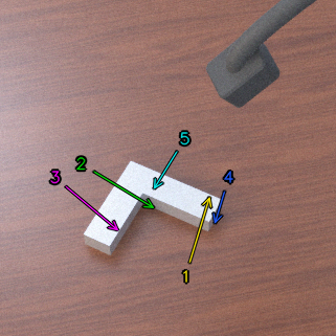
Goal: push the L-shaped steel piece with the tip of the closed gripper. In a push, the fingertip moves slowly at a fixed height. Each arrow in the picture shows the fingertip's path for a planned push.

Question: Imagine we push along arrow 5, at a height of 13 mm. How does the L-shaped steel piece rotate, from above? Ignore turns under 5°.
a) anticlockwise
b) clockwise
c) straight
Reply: c
